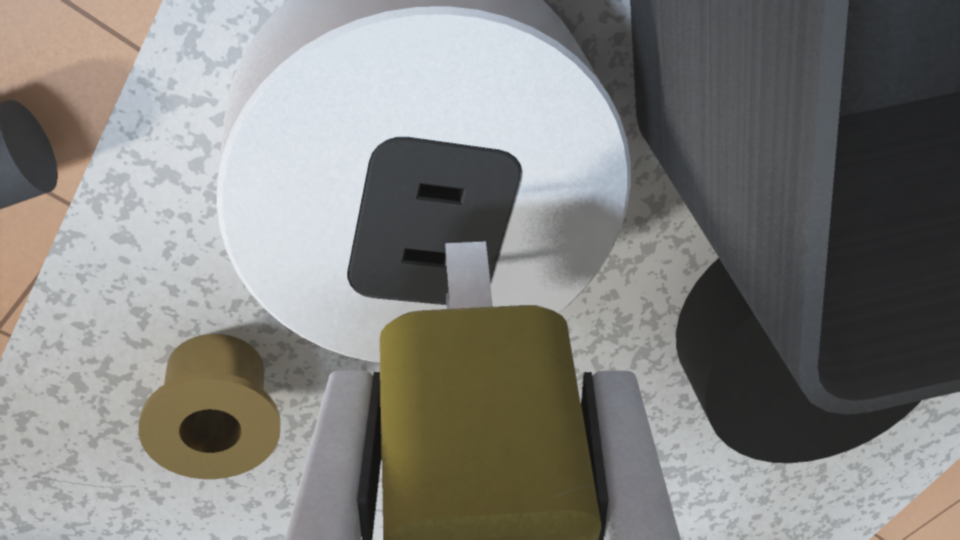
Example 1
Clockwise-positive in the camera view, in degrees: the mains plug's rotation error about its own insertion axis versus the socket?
-14°
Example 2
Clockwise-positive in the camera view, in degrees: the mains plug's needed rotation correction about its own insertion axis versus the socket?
14°
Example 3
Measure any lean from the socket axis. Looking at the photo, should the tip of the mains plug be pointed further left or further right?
It should be pointed further left.
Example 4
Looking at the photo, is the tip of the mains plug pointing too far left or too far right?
It's pointing too far right.
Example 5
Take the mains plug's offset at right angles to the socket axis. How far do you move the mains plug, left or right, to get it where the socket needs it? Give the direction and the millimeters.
3 mm left
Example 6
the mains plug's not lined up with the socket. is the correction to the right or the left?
to the left
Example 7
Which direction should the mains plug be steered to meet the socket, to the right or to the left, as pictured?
It should be steered to the left.
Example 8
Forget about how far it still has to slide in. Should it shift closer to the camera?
Yes
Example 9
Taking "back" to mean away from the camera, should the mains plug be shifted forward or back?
forward
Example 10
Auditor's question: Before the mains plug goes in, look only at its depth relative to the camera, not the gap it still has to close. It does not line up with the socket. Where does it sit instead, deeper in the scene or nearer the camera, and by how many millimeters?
Deeper in the scene, 4 mm
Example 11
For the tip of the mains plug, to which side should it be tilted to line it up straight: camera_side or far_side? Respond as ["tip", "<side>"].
["tip", "far_side"]
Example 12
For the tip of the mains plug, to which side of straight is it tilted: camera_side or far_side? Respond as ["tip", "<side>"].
["tip", "camera_side"]
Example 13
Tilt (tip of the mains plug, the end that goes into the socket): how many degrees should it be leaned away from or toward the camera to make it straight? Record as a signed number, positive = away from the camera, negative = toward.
14°
